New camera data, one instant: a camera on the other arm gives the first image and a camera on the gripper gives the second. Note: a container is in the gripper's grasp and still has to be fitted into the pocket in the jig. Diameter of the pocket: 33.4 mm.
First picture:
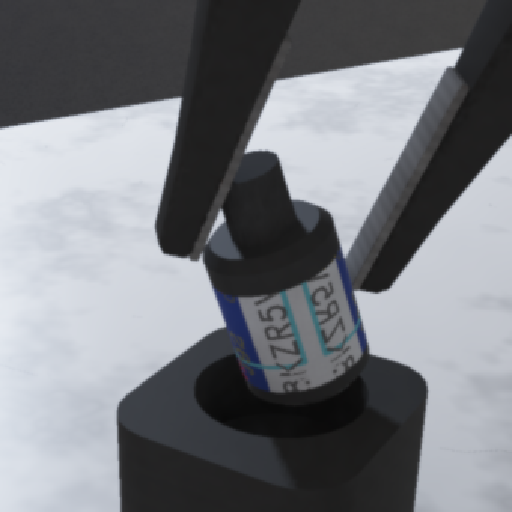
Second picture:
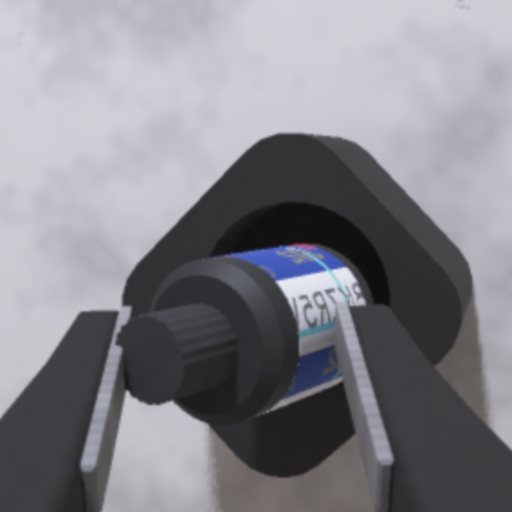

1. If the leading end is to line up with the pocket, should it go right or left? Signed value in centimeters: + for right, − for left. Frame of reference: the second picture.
-0.5
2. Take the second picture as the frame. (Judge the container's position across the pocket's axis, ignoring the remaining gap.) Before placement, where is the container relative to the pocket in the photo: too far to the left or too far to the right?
It's too far to the right.
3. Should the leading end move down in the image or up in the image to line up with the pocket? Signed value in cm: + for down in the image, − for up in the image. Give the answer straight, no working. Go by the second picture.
-0.2
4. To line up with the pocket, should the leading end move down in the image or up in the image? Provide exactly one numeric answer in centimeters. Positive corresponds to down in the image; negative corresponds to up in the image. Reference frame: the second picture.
-0.2
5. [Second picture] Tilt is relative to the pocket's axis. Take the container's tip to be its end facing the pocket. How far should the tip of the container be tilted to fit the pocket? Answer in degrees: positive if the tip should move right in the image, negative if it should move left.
-18°
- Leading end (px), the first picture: (310, 372)
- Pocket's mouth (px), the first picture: (281, 389)
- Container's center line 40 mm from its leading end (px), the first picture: (250, 185)
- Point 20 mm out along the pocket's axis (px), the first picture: (285, 295)
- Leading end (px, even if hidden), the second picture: (316, 314)
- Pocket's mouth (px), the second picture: (292, 299)
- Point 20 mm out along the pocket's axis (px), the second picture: (263, 318)
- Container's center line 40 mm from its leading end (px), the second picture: (165, 355)
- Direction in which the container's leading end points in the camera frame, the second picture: [0.57, -0.15, 0.81]
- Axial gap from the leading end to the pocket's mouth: 0.4 cm
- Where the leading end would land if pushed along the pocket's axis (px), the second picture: (321, 310)
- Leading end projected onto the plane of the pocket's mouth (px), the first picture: (309, 391)
